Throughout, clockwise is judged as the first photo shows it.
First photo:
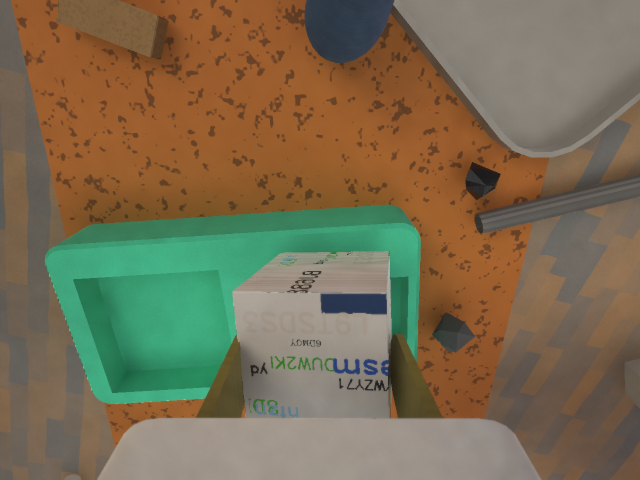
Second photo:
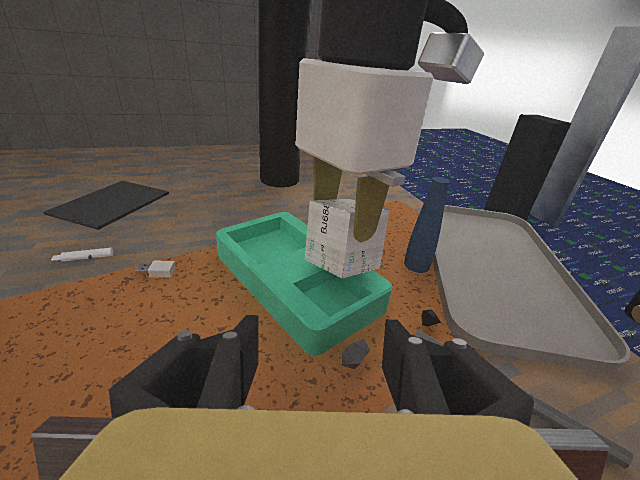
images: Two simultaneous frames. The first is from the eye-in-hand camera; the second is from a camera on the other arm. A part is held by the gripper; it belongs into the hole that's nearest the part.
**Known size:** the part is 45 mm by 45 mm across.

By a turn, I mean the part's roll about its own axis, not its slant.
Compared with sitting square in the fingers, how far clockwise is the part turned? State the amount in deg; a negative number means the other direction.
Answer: -3.6
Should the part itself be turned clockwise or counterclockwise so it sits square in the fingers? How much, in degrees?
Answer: Clockwise, 3.6 degrees
